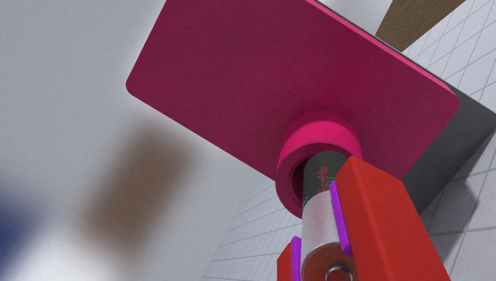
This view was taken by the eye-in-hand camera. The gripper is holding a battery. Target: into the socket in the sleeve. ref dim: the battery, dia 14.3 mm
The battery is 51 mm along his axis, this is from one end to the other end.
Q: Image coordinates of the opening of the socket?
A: (320,184)

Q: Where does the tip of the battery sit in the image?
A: (329,173)

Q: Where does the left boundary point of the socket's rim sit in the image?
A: (291,184)

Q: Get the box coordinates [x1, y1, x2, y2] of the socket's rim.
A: [291, 157, 349, 209]

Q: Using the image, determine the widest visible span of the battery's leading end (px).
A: 51 px

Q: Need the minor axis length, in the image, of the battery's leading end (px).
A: 46 px

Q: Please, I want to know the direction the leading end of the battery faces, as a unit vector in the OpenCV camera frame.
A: [0.12, -0.32, 0.94]

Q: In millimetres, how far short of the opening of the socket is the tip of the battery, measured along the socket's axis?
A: 1.9 mm

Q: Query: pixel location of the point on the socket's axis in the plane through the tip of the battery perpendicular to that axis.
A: (320,187)

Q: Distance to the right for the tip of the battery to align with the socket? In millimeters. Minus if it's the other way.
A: -2.5

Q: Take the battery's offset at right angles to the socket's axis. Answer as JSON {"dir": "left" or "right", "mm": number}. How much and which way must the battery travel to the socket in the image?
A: {"dir": "left", "mm": 2.5}

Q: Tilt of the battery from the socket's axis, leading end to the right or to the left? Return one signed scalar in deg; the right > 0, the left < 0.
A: -1

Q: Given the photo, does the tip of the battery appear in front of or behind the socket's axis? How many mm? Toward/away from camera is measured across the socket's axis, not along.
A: In front, 4.2 mm

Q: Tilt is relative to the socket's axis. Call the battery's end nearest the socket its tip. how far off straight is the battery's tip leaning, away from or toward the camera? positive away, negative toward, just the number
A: +2°

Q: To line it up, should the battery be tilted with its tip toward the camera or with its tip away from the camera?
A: Tilt it 2° with its tip toward the camera.
